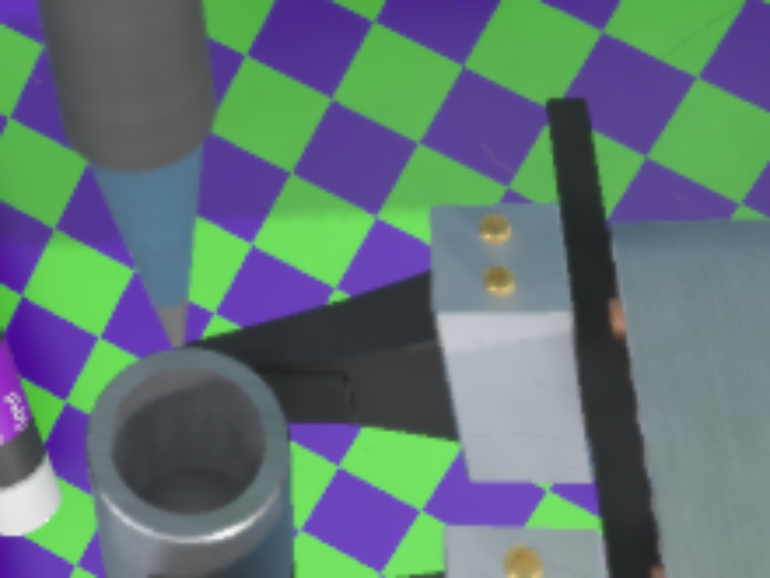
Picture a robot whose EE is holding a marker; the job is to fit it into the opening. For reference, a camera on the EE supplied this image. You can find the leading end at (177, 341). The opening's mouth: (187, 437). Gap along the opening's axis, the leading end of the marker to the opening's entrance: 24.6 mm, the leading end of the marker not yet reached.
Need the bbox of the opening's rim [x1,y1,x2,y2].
[109, 367, 265, 514]
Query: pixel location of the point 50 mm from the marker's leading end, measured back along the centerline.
(124, 28)
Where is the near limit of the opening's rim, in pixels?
(194, 514)
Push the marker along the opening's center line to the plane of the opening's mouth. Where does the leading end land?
(188, 460)
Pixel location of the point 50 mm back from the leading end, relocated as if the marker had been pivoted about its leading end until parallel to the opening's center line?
(147, 31)
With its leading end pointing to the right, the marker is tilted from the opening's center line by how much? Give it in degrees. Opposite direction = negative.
2.5
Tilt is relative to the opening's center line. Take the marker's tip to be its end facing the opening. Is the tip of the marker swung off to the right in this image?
Yes.
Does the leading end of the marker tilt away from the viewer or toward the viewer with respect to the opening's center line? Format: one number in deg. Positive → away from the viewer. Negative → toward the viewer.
-1.0
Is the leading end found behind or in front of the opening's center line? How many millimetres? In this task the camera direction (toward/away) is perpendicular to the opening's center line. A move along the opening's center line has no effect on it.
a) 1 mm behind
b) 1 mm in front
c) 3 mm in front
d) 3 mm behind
c
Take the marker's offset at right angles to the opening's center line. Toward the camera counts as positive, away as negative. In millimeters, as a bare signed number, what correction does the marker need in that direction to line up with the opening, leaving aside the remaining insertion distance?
-3
